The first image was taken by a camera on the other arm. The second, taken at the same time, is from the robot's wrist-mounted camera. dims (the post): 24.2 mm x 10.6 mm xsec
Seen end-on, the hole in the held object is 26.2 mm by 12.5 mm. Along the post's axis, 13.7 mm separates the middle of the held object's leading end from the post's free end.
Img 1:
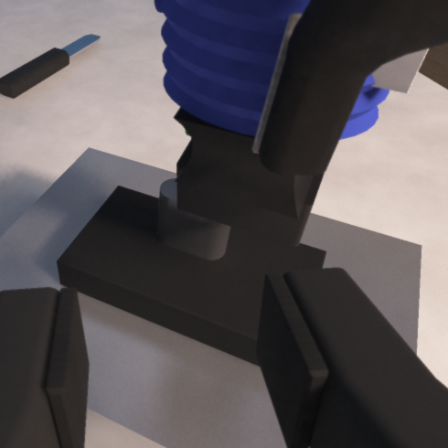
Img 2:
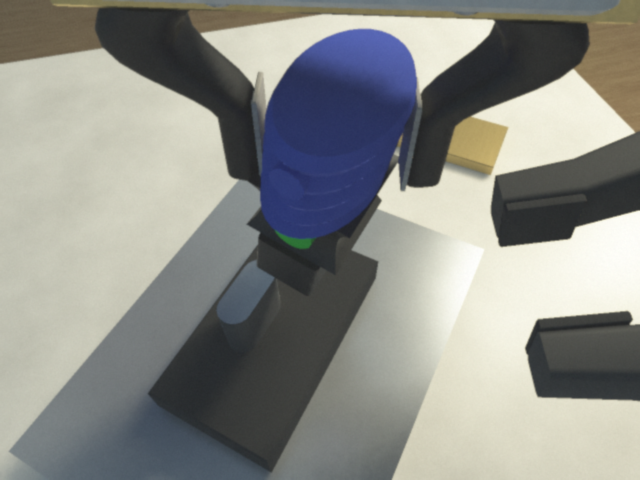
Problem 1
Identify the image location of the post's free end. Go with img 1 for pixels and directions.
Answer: (197, 195)
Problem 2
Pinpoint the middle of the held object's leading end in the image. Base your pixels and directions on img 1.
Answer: (245, 202)
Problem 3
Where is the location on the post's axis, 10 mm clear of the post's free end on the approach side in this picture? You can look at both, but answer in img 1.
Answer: (200, 169)
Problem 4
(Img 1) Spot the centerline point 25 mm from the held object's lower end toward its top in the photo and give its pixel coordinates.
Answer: (257, 128)
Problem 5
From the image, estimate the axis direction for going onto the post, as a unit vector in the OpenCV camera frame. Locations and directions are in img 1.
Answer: [0.00, 0.72, 0.70]
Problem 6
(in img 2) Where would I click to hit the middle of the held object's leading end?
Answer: (309, 241)
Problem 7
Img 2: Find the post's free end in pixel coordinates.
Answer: (246, 290)
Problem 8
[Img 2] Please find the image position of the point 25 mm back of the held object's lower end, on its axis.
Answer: (321, 191)
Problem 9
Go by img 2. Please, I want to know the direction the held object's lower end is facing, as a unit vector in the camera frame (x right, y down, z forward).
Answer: [-0.14, 0.50, 0.85]
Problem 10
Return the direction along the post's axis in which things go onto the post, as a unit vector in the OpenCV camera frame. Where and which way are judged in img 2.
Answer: [0.01, 0.59, 0.81]
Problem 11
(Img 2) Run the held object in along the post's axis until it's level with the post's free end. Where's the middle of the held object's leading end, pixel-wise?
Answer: (310, 267)
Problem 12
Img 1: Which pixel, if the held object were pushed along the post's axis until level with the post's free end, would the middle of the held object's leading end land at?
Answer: (236, 239)
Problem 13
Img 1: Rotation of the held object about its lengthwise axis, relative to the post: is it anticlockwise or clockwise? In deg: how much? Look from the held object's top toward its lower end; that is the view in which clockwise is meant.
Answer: Clockwise, 1 degree
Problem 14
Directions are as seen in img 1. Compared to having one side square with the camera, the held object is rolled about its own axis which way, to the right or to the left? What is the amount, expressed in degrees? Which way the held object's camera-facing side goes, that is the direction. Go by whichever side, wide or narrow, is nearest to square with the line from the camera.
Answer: Left, 11 degrees
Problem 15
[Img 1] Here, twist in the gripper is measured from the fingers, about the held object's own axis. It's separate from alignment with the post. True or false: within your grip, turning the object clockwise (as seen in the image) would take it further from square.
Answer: True
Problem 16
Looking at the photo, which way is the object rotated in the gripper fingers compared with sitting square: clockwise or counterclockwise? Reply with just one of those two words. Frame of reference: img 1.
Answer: clockwise
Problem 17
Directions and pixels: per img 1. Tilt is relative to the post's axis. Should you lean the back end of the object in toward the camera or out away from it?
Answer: away
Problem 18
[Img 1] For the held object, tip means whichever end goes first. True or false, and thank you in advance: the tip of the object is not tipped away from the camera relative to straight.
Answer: False
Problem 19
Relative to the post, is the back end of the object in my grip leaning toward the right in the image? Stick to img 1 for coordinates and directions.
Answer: No
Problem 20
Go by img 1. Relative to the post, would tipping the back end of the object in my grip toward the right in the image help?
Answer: Yes
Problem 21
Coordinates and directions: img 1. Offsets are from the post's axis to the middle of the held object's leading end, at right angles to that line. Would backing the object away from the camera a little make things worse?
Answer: No
